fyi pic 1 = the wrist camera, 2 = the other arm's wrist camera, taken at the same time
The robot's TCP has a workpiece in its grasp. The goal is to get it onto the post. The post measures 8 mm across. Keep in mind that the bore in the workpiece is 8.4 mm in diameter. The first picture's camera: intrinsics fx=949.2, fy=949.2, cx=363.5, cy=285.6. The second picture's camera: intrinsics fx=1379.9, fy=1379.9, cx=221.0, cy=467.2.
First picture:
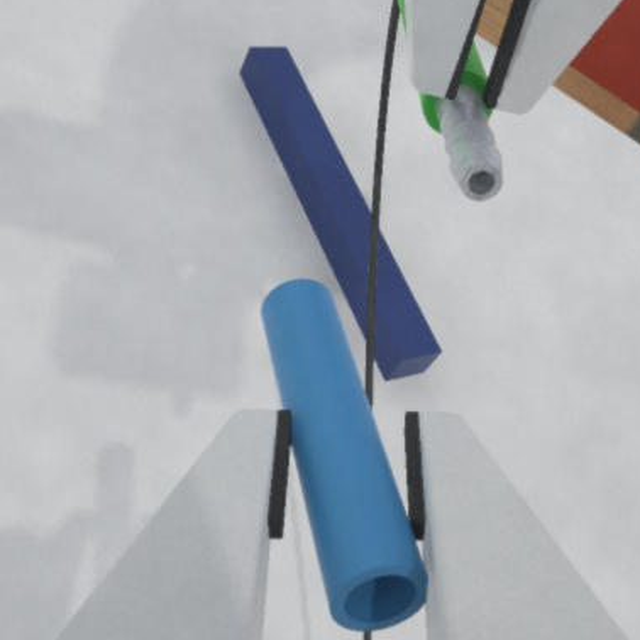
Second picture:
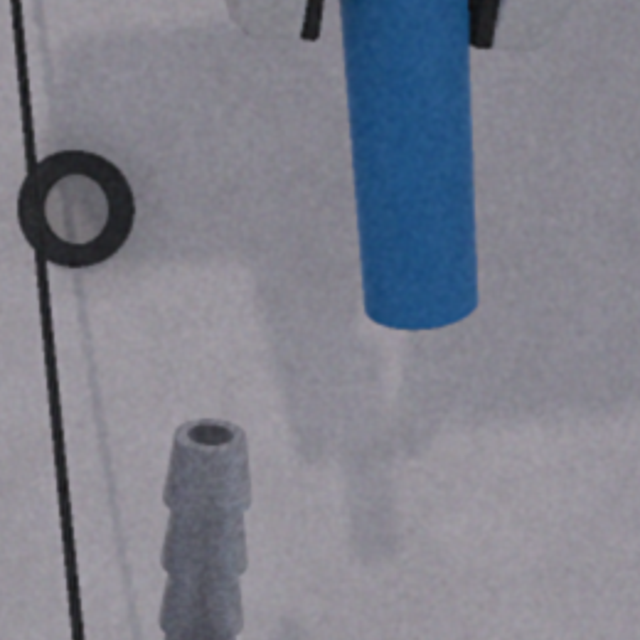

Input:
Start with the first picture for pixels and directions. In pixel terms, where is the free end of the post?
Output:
(481, 182)
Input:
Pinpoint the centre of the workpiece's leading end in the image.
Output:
(297, 308)
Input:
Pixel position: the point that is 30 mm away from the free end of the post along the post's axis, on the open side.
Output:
(517, 305)
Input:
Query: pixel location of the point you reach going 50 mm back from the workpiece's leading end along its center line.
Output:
(370, 564)
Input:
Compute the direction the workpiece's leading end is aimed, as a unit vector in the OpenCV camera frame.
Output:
[-0.22, -0.58, 0.78]
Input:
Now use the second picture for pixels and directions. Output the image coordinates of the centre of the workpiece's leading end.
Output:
(420, 307)
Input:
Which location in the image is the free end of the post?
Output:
(210, 434)
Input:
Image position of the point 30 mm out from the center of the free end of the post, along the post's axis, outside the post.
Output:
(228, 81)
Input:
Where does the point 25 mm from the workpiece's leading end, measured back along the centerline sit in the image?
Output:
(406, 64)
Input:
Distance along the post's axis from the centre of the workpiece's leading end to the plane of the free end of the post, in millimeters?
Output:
2.0 mm
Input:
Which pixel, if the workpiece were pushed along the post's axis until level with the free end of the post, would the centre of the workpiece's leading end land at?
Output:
(418, 325)
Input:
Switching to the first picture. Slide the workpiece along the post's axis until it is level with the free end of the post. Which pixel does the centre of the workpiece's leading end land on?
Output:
(297, 300)
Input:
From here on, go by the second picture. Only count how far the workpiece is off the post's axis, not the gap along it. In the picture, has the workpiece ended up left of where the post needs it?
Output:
No
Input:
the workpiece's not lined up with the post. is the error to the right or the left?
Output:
to the right
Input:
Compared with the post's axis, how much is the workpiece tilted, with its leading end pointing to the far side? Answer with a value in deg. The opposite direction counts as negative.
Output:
3
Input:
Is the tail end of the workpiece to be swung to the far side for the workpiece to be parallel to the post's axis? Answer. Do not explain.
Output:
Yes
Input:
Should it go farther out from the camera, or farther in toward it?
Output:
Farther in toward the camera, 29.4 mm.
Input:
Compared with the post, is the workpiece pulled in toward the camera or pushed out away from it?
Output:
Pushed out
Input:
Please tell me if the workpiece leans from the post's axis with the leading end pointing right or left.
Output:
Right
